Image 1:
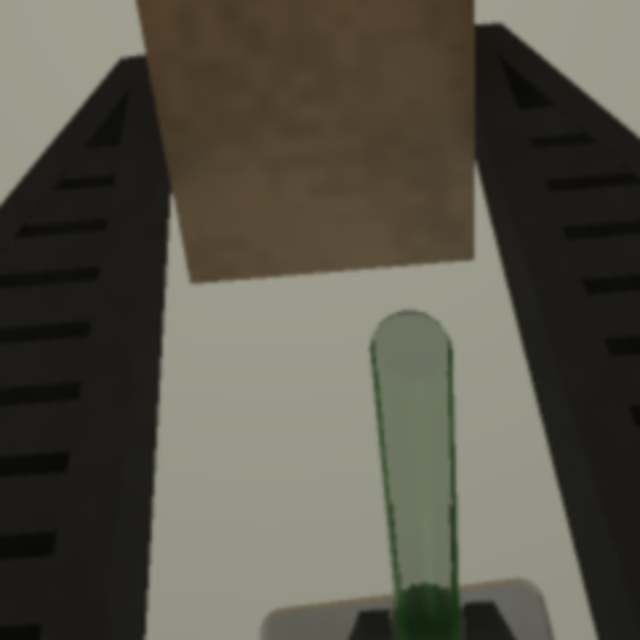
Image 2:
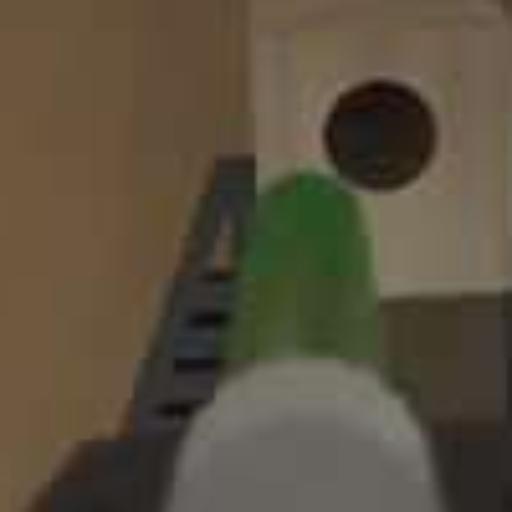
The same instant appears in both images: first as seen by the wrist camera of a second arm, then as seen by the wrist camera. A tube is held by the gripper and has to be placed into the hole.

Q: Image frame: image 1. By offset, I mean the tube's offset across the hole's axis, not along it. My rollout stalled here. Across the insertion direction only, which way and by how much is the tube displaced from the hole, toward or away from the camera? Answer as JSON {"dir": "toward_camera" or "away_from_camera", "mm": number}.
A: {"dir": "toward_camera", "mm": 1.2}
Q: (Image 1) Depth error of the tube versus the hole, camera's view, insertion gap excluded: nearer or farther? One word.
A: nearer
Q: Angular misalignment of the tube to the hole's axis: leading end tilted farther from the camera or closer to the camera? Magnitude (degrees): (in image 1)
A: closer, 4°
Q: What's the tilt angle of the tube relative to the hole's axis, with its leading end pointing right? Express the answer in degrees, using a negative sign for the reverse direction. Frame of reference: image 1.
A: -1
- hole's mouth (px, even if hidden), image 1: (326,150)
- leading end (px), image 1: (410,342)
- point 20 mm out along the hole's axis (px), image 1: (340,297)
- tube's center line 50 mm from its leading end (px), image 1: (425,575)
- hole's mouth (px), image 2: (380,136)
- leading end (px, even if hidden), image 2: (308,226)
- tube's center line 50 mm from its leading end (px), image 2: (306,396)
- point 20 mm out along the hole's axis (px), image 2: (394,184)
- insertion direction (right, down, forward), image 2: [0.01, -0.20, 0.98]
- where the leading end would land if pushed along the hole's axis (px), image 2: (302,157)
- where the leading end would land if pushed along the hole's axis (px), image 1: (402,155)
